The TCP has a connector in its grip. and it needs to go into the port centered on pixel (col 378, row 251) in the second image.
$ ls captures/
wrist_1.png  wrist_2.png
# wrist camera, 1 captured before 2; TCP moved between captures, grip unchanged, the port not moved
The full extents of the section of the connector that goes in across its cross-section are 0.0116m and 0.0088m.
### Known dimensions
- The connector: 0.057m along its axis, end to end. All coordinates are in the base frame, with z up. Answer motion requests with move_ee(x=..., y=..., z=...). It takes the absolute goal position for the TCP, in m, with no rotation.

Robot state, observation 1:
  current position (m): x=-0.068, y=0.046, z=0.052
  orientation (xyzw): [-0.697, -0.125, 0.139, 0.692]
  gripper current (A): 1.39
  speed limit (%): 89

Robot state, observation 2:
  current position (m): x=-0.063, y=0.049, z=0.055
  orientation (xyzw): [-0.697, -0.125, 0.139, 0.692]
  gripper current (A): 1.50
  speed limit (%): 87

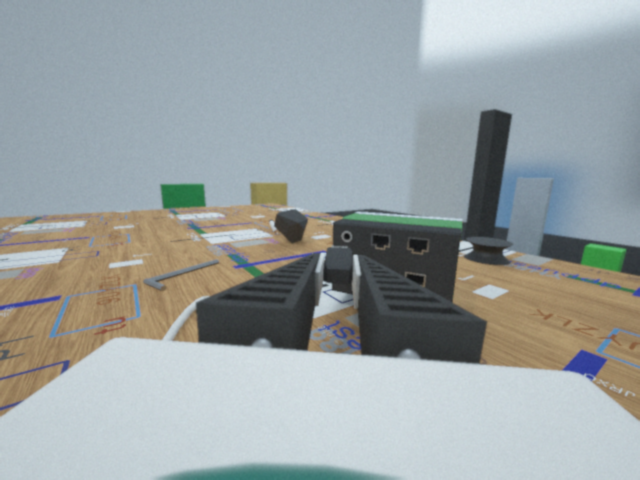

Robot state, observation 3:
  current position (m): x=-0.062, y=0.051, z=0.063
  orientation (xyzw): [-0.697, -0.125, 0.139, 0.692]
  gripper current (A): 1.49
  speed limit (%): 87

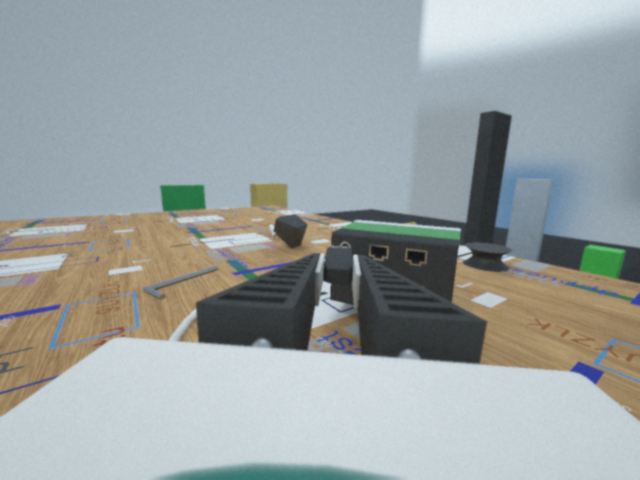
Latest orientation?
[-0.697, -0.125, 0.139, 0.692]

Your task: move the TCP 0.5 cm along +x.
move_ee(x=-0.057, y=0.051, z=0.063)

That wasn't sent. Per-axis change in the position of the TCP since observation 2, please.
x=0.001, y=0.002, z=0.008
